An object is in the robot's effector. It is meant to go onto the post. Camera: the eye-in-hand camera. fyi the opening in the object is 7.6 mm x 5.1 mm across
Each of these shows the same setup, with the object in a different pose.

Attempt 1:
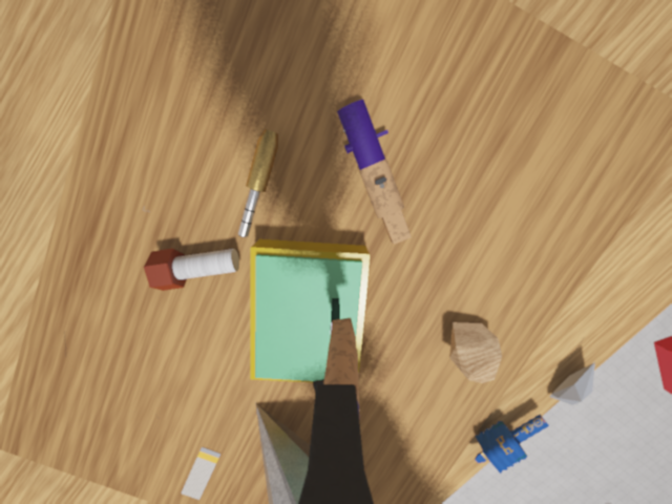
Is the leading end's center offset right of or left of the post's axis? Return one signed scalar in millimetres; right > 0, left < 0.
4.2
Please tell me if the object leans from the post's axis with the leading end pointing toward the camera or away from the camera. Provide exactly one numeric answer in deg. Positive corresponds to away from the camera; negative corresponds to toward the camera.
-2
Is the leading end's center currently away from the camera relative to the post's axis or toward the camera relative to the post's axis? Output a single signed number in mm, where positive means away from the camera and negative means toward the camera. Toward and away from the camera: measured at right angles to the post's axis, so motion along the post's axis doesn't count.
-2.1
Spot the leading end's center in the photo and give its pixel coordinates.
(344, 329)
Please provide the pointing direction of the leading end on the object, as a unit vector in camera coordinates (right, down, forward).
[0.05, -0.28, 0.96]
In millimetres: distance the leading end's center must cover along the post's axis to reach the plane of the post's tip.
4.4 mm

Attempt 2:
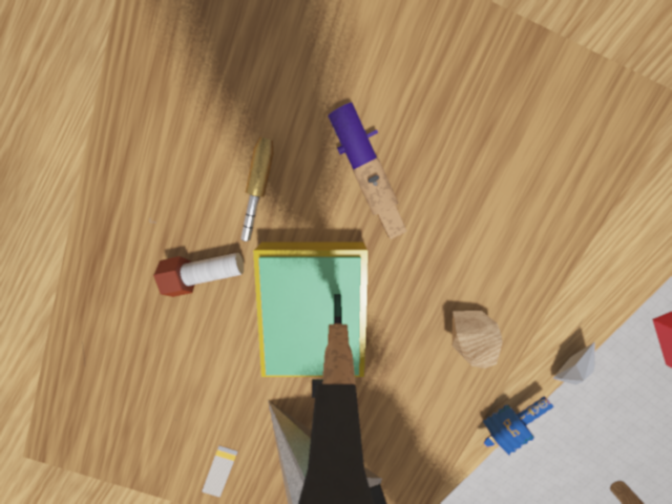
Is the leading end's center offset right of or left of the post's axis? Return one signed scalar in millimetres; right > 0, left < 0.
0.0
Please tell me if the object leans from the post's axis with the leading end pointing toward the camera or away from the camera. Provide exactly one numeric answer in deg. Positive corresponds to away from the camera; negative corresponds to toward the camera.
0
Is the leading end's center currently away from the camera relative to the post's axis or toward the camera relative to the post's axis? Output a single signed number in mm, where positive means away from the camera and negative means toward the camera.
0.0
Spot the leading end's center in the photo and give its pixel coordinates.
(338, 335)
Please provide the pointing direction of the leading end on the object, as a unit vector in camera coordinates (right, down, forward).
[0.00, -0.24, 0.97]
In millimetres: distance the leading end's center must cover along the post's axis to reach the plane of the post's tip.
12.1 mm

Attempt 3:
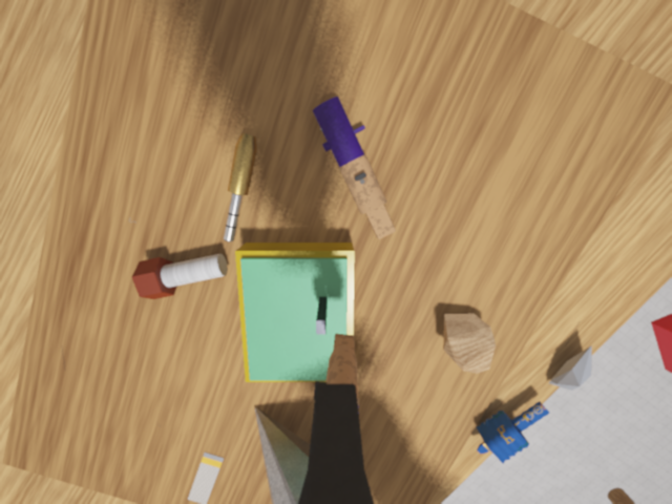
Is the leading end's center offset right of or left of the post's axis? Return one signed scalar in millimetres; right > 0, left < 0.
10.9
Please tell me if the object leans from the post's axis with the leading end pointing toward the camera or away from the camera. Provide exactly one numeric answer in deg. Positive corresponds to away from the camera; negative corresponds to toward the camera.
5
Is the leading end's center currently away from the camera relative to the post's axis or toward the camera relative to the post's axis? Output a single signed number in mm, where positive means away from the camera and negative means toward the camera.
6.5
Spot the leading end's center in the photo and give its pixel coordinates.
(343, 345)
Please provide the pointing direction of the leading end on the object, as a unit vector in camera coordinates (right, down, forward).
[0.04, -0.15, 0.99]
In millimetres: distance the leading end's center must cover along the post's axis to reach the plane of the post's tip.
5.0 mm

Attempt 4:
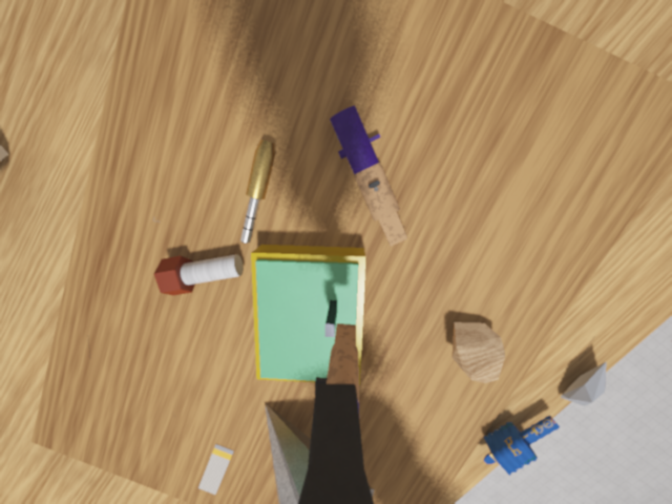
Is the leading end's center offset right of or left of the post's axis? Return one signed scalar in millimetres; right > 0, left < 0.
7.9
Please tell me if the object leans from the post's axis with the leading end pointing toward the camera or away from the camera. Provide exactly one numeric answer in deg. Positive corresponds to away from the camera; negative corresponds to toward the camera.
0
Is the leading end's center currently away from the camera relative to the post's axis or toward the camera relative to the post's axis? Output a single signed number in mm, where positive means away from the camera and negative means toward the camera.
-3.3
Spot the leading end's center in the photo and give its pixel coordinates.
(345, 334)
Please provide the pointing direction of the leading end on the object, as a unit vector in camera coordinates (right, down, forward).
[0.06, -0.25, 0.97]
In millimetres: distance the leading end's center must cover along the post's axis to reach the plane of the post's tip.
8.3 mm

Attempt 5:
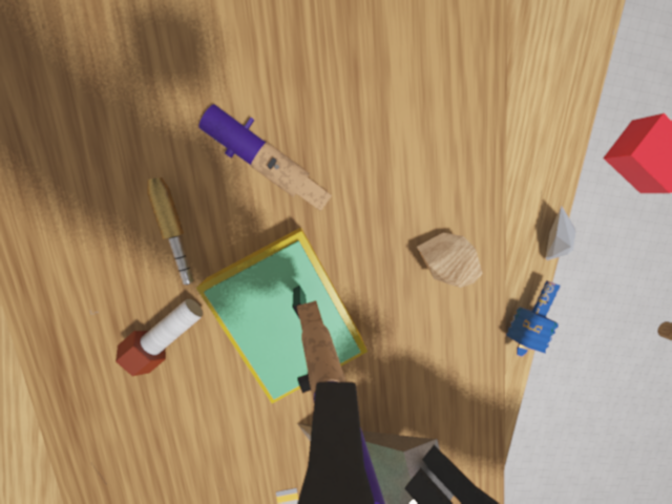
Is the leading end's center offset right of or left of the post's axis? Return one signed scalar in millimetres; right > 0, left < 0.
4.6
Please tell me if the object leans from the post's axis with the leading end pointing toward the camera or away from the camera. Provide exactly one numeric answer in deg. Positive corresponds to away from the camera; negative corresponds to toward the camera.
-14
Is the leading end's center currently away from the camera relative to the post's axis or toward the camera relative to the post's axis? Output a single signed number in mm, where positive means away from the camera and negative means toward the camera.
-1.9
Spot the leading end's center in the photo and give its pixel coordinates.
(309, 312)
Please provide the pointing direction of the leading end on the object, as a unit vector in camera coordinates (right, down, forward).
[-0.22, -0.41, 0.89]
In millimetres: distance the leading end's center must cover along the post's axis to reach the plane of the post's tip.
7.8 mm

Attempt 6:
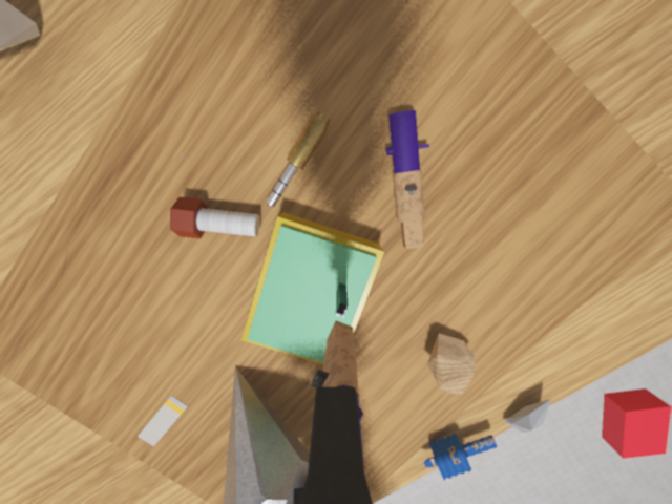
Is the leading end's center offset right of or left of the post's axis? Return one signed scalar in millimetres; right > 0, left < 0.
-1.4
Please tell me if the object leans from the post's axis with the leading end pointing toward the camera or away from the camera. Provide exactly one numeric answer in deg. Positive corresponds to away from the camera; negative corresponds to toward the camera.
0
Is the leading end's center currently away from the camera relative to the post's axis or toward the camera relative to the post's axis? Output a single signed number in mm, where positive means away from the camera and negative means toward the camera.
4.0
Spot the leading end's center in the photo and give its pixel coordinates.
(339, 333)
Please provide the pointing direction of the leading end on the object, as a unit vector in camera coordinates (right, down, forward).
[0.01, -0.24, 0.97]
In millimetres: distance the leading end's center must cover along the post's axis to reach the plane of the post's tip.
17.1 mm

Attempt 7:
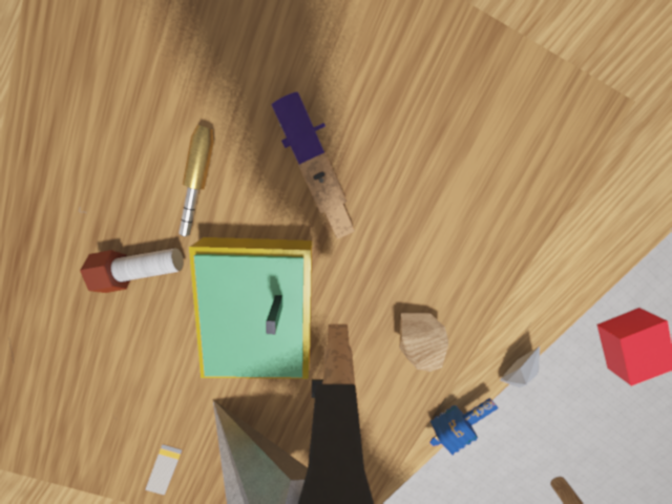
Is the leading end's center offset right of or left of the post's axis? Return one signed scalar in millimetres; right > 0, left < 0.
32.1
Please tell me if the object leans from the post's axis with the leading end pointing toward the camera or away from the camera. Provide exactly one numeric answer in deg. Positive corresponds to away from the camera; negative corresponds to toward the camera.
2
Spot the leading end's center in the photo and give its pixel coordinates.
(338, 335)
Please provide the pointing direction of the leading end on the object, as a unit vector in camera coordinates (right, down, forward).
[0.00, -0.24, 0.97]
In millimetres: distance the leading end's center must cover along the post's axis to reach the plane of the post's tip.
5.7 mm

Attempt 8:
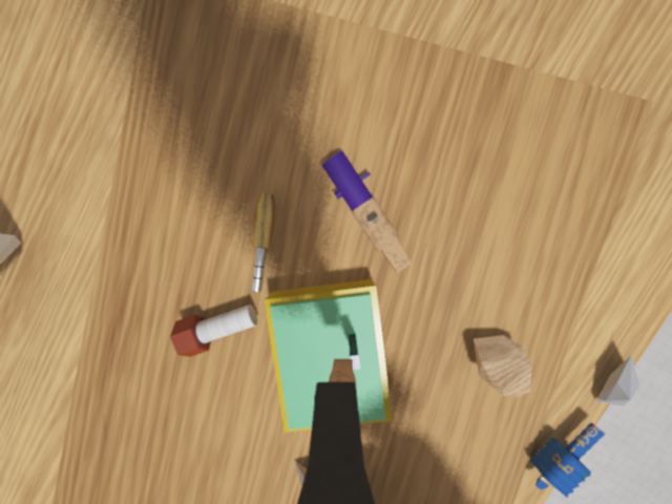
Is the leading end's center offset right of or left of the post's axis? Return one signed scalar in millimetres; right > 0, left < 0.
-5.9
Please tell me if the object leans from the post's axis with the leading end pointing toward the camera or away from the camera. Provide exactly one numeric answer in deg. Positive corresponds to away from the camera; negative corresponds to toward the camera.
9
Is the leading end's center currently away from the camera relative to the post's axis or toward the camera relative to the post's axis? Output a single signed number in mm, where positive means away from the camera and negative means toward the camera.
0.5
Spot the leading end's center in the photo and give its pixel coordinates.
(343, 370)
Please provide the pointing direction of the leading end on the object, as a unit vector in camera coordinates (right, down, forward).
[0.04, 0.05, 1.00]
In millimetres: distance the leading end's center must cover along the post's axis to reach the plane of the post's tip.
7.1 mm
